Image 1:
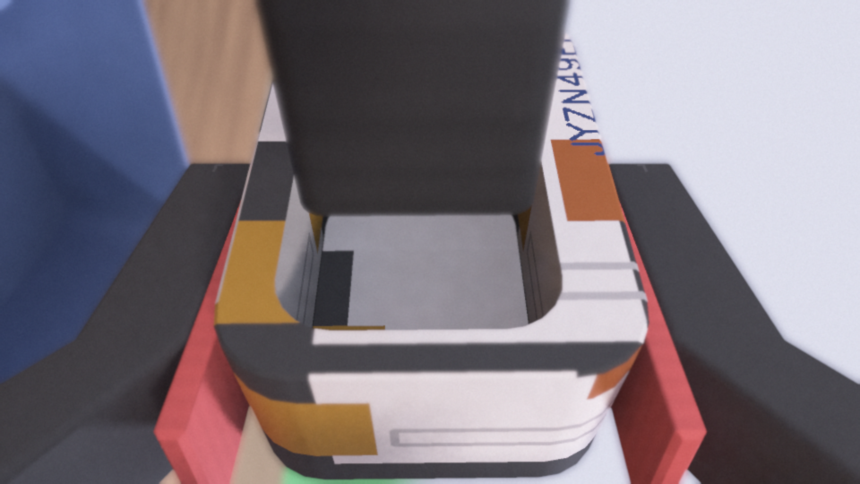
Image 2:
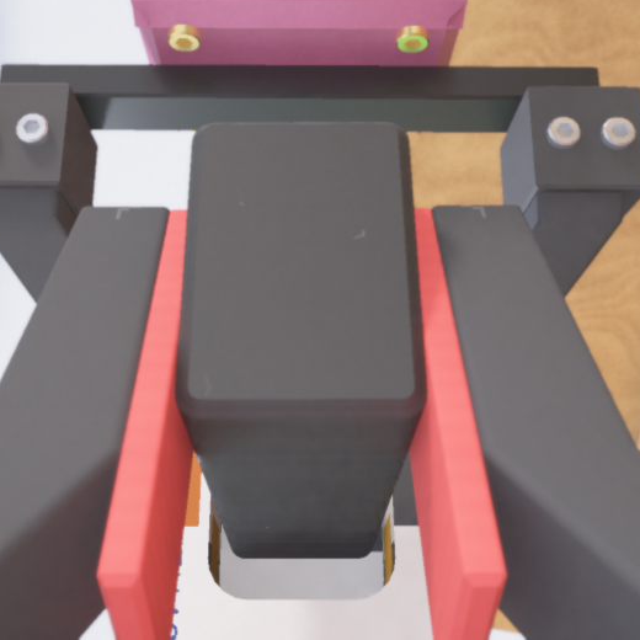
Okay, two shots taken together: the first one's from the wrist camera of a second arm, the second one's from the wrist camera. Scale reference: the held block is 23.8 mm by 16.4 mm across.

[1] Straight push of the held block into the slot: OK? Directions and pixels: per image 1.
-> Yes. It's lined up and straight, so push it straight in.
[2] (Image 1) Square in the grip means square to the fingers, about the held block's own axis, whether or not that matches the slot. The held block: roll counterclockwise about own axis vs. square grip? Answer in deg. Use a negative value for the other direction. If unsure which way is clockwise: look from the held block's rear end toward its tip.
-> 0
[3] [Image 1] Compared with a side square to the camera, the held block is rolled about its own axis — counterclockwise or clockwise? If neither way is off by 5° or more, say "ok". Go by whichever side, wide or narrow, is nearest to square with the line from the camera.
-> ok
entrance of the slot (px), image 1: (419, 186)
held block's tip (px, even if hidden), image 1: (417, 115)
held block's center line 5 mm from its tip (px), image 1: (416, 63)
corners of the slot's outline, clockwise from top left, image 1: (310, 86), (527, 84), (572, 328), (265, 331)
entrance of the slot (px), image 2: (301, 476)
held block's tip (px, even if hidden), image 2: (301, 459)
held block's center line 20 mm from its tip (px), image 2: (301, 401)
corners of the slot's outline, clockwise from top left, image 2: (216, 366), (385, 366), (397, 599), (205, 600)
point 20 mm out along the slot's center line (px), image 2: (301, 426)
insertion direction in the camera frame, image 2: [0.01, 0.44, 0.90]
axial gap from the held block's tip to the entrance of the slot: 8.0 mm
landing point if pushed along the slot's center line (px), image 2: (301, 477)
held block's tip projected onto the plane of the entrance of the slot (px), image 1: (418, 185)
